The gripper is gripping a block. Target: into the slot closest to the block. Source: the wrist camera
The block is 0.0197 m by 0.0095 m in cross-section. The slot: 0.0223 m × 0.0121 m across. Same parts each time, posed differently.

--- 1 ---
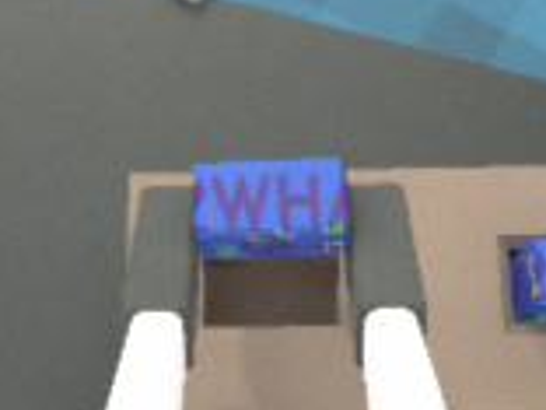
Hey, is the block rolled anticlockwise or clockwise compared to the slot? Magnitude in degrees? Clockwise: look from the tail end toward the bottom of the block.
anticlockwise, 2°
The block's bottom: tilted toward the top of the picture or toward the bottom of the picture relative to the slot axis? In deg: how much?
up, 4°
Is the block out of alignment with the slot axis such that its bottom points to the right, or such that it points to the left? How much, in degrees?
left, 1°
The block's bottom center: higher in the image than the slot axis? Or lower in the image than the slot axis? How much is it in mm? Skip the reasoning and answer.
higher, 7.6 mm
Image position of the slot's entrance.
[271, 287]
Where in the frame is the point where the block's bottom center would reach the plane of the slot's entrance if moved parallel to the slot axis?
[273, 240]

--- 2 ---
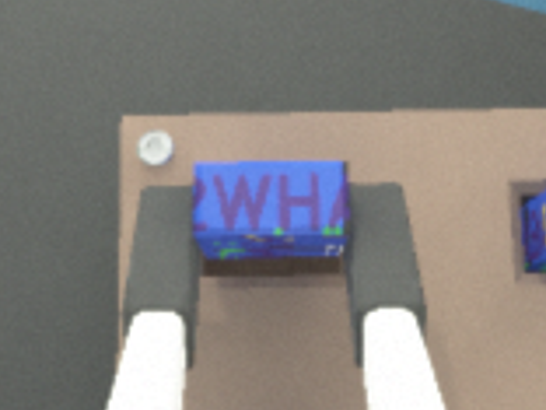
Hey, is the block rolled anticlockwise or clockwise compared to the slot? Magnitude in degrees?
0°
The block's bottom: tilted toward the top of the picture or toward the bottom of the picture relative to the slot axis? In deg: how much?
0°
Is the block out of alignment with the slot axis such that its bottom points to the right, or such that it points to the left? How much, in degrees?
0°
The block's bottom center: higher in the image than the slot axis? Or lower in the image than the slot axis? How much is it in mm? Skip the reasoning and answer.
higher, 1.2 mm
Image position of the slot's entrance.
[271, 235]
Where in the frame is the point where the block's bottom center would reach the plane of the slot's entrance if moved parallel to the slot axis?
[271, 227]

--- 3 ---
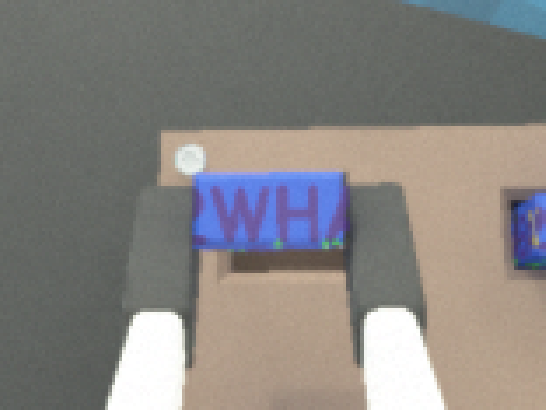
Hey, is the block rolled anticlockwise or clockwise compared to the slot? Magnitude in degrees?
0°
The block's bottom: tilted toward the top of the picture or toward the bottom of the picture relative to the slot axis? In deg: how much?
up, 6°
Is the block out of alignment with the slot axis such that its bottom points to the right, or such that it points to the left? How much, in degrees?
0°
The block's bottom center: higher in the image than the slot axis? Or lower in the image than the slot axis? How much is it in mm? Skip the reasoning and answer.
lower, 0.4 mm
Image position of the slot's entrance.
[292, 236]
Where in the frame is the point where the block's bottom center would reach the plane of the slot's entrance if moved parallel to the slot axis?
[272, 238]
